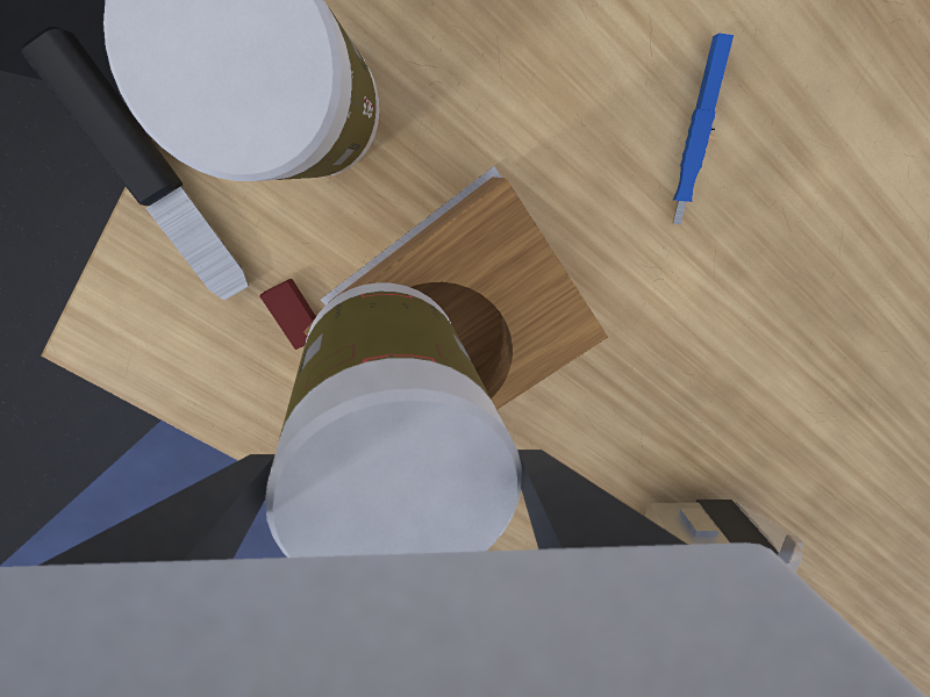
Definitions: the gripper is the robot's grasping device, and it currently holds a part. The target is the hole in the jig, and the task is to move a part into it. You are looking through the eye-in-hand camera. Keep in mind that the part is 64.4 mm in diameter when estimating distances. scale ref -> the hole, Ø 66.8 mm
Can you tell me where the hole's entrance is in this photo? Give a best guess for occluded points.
(439, 354)
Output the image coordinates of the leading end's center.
(383, 353)
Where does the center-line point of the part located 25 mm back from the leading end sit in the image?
(386, 379)
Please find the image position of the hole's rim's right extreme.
(510, 364)
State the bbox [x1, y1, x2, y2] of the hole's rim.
[364, 282, 512, 419]
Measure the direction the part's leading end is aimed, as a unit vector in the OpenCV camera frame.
[-0.21, -0.40, 0.89]
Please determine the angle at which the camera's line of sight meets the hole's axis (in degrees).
22
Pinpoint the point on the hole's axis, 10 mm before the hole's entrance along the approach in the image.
(439, 363)
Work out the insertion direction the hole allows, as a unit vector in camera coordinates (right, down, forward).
[-0.05, -0.37, 0.93]
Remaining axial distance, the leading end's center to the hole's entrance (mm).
5.1 mm
